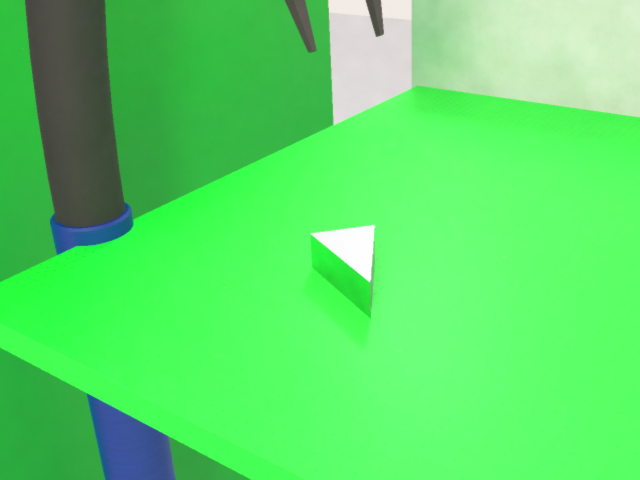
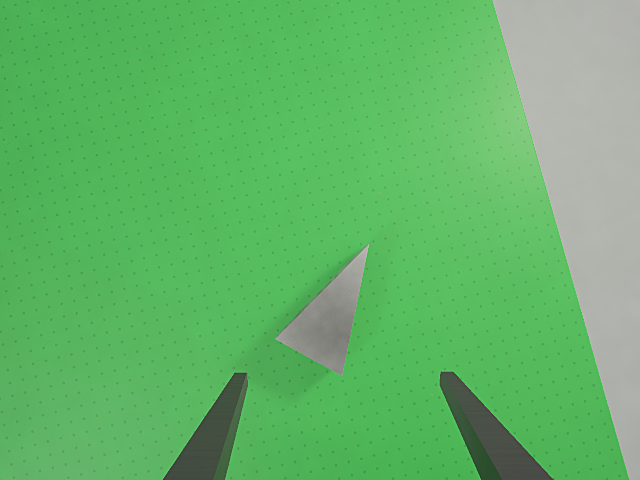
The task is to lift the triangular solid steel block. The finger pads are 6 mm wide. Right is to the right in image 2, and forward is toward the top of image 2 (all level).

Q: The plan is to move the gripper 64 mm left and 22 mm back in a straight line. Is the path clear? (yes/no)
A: yes
